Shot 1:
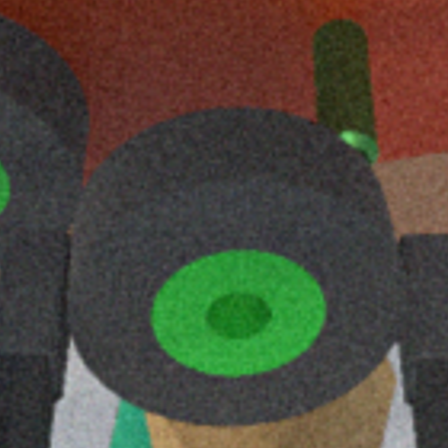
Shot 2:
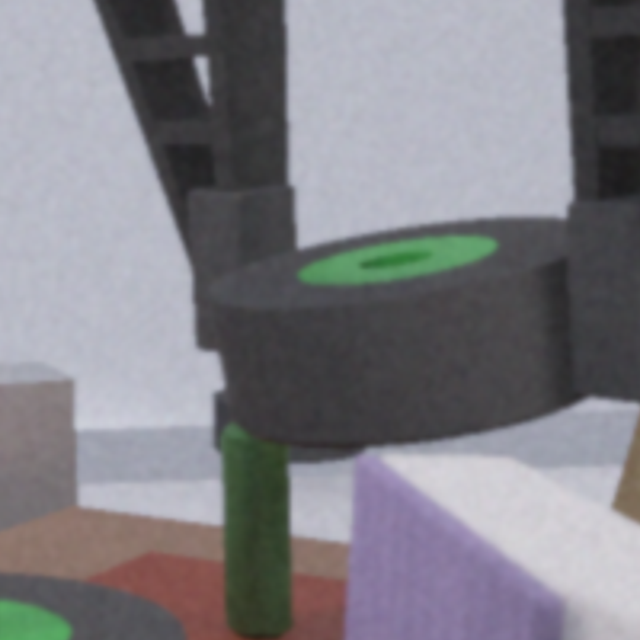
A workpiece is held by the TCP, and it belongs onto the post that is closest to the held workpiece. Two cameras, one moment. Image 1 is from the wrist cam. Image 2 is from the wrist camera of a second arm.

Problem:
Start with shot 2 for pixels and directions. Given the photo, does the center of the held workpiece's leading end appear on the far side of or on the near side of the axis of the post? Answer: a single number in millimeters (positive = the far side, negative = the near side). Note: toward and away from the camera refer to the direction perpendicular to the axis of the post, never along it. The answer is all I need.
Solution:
-1.3
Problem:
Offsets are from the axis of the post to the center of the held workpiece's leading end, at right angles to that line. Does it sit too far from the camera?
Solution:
No.
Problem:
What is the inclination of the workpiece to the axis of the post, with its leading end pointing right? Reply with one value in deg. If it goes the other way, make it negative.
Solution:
9
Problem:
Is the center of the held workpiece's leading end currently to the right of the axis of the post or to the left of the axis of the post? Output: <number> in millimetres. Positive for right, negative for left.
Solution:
17.3
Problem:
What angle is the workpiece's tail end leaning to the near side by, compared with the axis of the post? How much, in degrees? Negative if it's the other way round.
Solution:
5
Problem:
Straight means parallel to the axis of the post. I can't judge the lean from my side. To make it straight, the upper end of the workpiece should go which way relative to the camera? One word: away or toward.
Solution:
away
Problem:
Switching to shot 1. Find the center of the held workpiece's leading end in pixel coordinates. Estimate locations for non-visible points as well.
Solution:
(230, 235)
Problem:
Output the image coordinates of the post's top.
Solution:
(349, 161)
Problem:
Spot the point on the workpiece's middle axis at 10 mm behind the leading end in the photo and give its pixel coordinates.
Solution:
(235, 289)
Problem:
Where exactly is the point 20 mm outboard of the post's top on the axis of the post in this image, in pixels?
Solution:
(359, 292)
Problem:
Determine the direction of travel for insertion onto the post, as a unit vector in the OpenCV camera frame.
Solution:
[0.02, -0.79, 0.62]
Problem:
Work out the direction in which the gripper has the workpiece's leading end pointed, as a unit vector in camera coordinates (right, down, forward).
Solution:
[-0.05, -0.68, 0.74]
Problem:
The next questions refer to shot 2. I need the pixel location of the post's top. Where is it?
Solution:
(254, 422)
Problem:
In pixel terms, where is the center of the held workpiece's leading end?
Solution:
(420, 393)
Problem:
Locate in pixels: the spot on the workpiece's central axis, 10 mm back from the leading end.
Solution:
(403, 302)
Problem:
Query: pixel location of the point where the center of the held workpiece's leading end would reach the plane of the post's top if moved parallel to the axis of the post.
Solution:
(421, 426)
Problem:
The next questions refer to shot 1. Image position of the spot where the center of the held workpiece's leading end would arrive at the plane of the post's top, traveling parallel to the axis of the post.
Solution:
(230, 214)
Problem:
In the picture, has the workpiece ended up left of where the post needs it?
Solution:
Yes
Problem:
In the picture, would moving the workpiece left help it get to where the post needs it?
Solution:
No
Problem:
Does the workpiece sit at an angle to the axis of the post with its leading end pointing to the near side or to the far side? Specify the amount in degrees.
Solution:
9 degrees to the far side
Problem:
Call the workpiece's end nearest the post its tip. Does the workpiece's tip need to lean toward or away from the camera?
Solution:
It needs to lean toward the camera.
